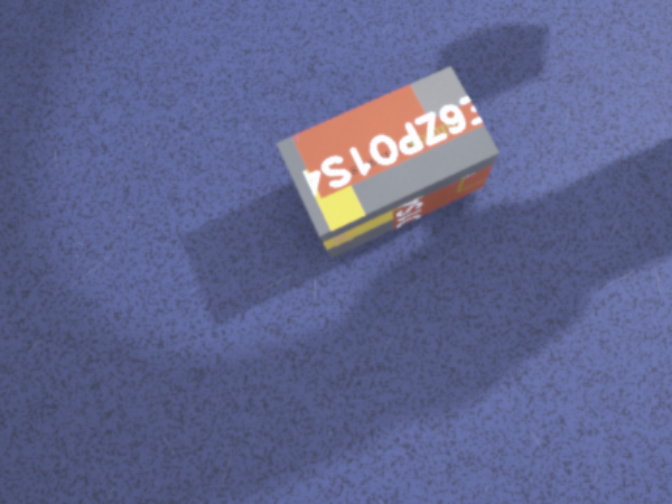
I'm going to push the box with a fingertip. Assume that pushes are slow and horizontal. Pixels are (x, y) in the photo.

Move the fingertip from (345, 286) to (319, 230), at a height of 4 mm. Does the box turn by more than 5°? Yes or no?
Yes
